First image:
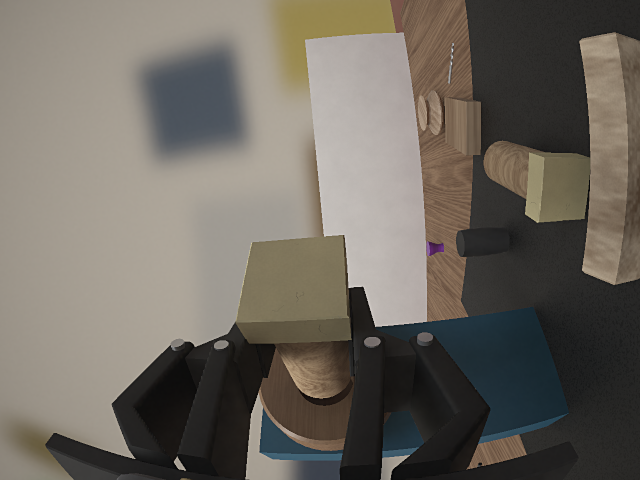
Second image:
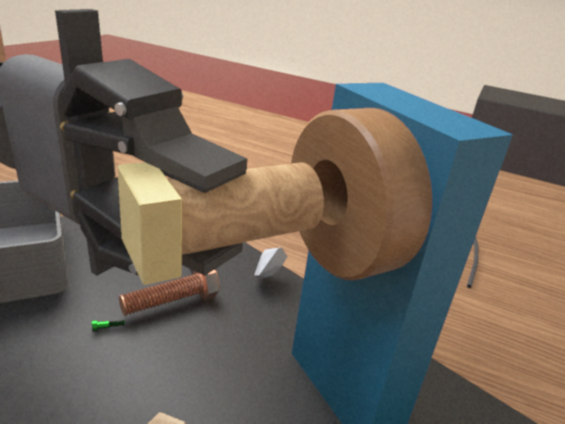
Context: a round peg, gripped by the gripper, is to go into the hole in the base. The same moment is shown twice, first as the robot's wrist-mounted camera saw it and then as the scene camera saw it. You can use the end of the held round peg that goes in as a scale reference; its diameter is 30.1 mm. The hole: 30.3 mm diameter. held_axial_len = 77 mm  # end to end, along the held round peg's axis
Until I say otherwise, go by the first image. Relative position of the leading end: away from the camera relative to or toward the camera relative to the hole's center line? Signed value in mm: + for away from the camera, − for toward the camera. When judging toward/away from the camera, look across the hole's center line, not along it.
0
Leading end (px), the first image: (322, 370)
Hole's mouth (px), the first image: (325, 379)
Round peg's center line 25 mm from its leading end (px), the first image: (315, 348)
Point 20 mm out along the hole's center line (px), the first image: (320, 364)
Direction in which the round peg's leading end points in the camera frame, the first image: [0.12, 0.71, 0.70]
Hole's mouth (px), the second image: (327, 192)
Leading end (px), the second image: (304, 196)
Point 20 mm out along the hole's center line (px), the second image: (290, 198)
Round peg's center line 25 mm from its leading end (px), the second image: (254, 203)
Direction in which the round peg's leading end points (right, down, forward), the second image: [0.87, -0.15, 0.48]
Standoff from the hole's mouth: 13 mm
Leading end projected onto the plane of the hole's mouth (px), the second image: (327, 192)
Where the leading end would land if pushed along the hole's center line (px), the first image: (325, 379)
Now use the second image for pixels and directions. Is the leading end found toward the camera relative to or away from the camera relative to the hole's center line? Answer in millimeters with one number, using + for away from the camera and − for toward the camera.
0
